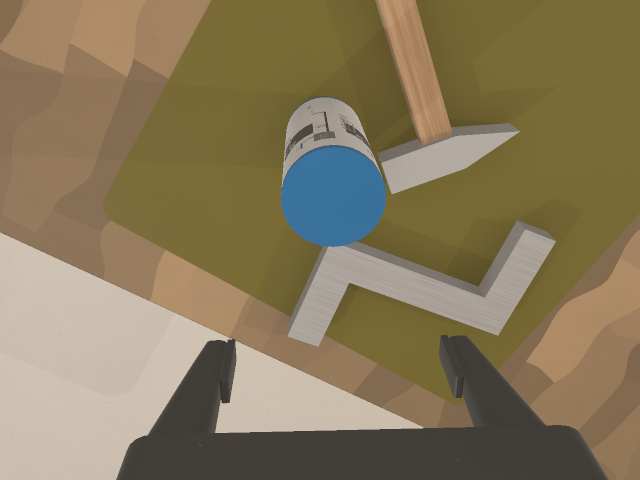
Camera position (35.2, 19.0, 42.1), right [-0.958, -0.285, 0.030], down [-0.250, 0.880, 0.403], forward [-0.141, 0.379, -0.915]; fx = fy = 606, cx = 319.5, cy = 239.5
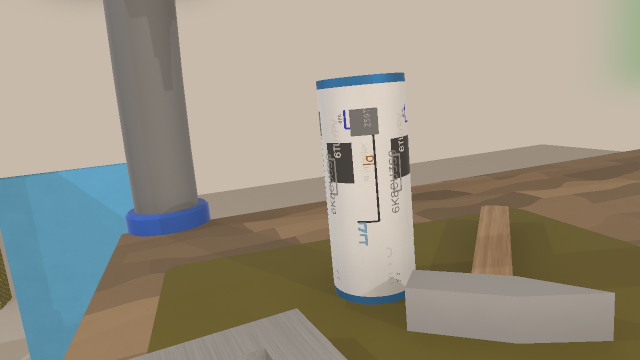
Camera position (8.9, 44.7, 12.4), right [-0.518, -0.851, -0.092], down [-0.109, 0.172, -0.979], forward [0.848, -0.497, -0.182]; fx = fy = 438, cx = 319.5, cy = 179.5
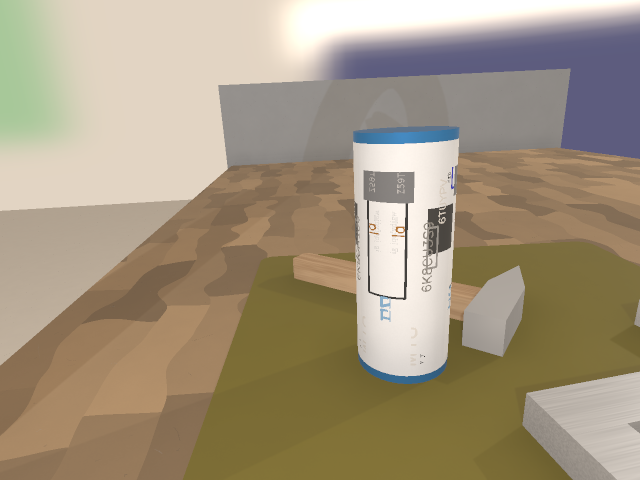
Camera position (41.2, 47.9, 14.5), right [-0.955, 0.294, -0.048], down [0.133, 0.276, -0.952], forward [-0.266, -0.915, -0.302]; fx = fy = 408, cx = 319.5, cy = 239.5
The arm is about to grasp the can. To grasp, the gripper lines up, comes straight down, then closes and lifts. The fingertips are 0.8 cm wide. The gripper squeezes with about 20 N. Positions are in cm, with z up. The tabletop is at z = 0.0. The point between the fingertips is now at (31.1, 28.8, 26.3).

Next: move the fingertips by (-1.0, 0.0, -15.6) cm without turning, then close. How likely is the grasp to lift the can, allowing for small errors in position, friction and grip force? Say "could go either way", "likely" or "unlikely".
could go either way

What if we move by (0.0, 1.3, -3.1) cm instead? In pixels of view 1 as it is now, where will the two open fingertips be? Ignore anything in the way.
(235, 331) and (408, 327)

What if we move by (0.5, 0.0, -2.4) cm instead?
(229, 306) and (412, 303)

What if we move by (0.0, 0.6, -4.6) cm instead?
(243, 294) and (408, 291)

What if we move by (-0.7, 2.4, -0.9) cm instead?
(242, 395) and (428, 391)

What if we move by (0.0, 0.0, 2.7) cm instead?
(226, 405) and (459, 400)

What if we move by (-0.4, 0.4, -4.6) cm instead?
(255, 290) and (420, 287)
